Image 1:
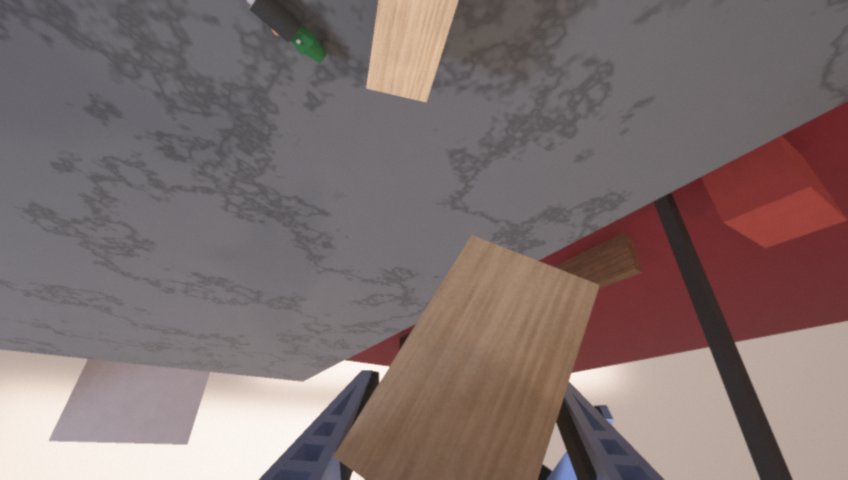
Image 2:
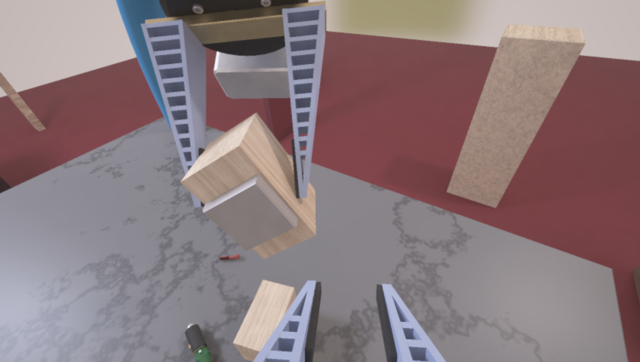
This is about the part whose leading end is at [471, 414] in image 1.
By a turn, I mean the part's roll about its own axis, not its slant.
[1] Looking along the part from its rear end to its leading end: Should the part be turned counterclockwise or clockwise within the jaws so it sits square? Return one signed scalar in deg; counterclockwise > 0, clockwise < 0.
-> 26
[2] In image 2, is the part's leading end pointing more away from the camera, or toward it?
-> toward
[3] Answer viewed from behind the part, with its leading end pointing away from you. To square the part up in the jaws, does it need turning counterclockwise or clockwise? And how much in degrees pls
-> counterclockwise, 26°
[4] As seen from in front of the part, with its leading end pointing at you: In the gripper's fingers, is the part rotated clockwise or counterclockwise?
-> counterclockwise
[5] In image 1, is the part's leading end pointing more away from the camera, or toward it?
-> away
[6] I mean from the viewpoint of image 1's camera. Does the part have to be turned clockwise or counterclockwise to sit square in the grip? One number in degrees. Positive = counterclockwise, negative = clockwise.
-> 26
